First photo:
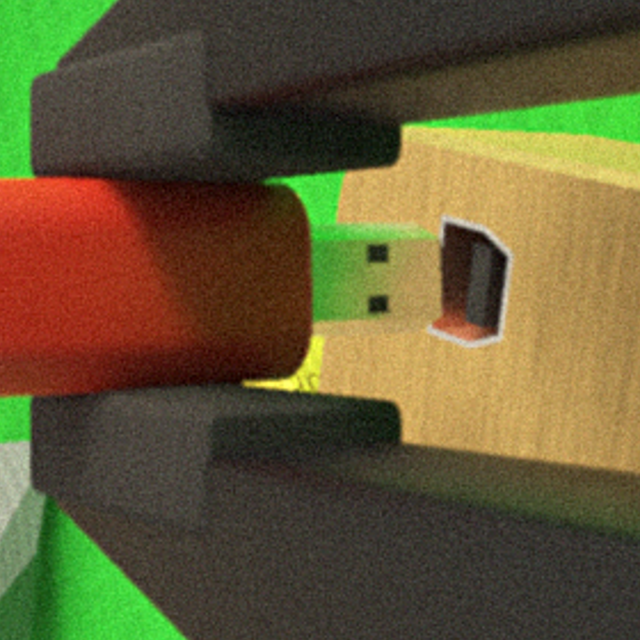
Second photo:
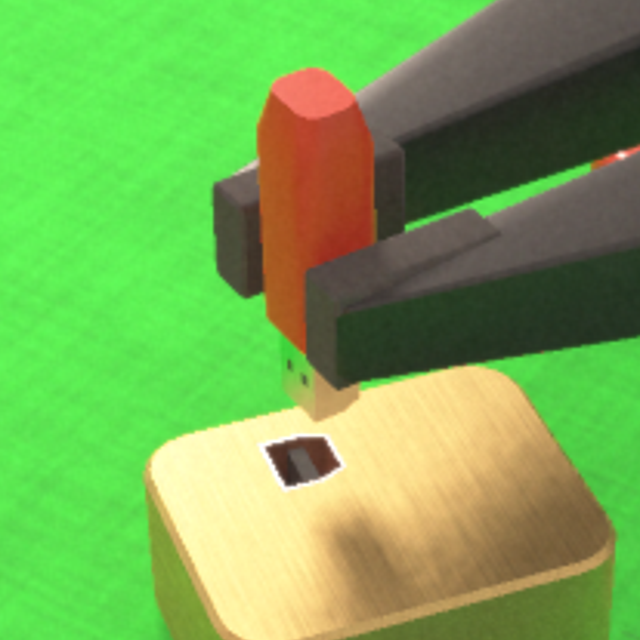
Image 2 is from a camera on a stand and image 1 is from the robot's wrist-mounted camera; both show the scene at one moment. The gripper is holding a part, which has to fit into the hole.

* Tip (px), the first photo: [412, 277]
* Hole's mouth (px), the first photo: [470, 285]
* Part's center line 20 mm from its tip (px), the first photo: [172, 283]
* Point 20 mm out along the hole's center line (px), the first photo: [251, 287]
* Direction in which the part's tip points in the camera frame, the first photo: [0.88, -0.02, 0.47]
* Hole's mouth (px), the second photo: [303, 459]
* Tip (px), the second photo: [323, 397]
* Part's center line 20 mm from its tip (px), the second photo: [319, 272]
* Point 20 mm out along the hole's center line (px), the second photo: [299, 337]
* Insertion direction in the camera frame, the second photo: [0.03, 0.77, 0.64]
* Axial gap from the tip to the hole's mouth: 8.3 mm
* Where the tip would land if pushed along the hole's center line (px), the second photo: [324, 446]
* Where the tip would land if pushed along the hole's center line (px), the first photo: [500, 277]
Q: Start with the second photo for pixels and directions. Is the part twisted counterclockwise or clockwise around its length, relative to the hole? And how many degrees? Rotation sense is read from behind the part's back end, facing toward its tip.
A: Counterclockwise, 12 degrees
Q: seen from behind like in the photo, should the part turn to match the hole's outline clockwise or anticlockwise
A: clockwise
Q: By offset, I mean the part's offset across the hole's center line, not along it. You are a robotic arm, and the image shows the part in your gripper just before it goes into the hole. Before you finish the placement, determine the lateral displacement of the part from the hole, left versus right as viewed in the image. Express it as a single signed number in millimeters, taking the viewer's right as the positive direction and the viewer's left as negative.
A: +2.7 mm
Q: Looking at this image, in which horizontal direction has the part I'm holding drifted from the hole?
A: To the right.
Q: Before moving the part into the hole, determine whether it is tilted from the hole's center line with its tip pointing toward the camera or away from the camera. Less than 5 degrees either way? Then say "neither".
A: neither
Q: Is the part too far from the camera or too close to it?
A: Too far from the camera, by 2.3 mm.
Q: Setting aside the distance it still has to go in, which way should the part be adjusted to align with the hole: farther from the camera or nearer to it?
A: Nearer
